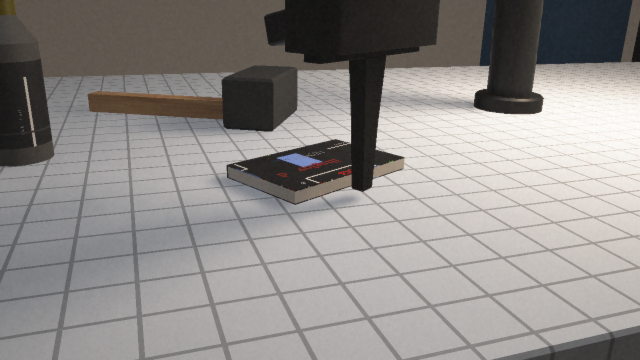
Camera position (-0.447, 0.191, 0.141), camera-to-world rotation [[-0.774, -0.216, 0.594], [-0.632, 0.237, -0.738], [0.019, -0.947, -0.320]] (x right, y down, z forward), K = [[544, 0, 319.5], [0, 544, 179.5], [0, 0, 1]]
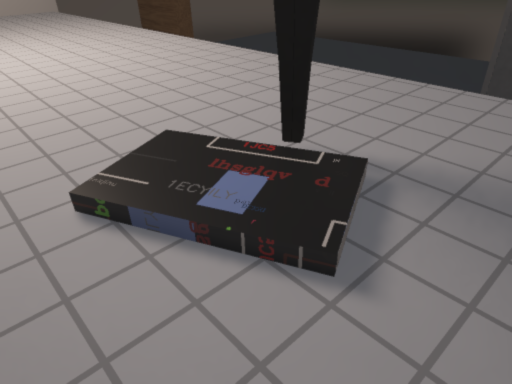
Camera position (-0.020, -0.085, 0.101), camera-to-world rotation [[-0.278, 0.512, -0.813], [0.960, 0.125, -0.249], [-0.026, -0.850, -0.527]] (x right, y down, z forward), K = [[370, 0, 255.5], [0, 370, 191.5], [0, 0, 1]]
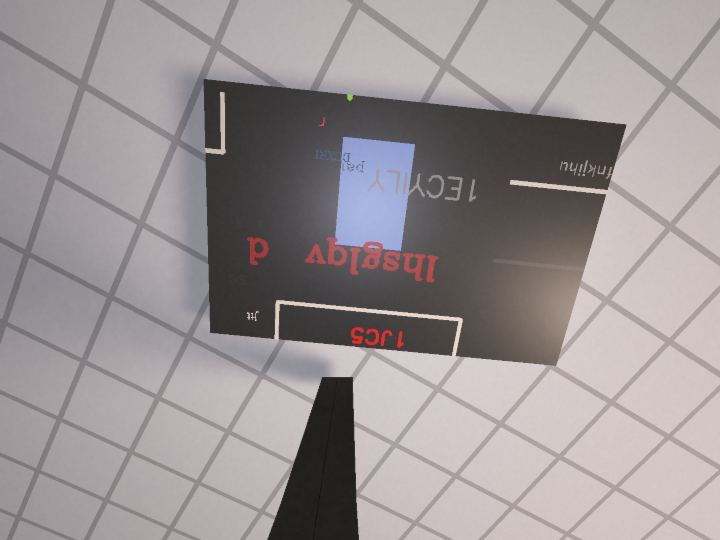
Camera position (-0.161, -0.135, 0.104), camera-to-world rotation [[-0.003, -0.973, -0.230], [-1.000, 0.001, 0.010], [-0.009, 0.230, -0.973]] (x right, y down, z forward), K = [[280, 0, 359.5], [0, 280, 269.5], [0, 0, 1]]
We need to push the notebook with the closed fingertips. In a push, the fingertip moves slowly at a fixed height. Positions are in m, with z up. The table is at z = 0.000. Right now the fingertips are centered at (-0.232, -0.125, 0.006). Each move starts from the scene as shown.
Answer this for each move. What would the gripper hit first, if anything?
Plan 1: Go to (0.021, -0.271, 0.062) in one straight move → The notebook
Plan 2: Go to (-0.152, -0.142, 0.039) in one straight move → Nothing
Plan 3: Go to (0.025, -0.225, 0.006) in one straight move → The notebook
